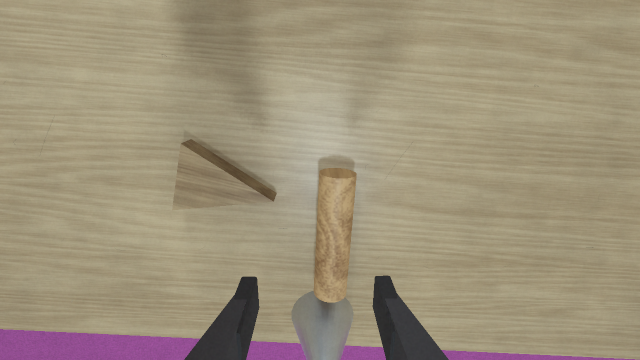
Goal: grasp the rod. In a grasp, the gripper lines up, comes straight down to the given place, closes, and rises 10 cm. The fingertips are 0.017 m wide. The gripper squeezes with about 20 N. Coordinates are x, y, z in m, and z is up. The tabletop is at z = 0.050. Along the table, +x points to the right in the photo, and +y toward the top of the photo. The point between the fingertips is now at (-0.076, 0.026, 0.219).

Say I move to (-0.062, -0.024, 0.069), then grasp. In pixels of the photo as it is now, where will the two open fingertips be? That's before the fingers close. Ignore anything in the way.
(301, 236) and (357, 236)

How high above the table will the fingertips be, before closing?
0.019 m

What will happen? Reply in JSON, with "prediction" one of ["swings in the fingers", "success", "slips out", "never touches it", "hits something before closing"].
{"prediction": "success"}

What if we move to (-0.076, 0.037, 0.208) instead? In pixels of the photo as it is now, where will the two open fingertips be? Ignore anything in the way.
(261, 262) and (370, 262)

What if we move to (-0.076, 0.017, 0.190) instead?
(267, 274) and (363, 273)

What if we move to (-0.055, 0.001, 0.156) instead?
(305, 263) and (384, 263)

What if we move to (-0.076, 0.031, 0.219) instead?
(257, 284) and (374, 283)

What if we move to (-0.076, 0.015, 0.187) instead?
(269, 274) and (362, 273)

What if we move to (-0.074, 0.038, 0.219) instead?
(260, 273) and (378, 272)

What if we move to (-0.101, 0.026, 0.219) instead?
(208, 293) and (324, 292)

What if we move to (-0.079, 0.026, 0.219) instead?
(252, 292) and (367, 291)
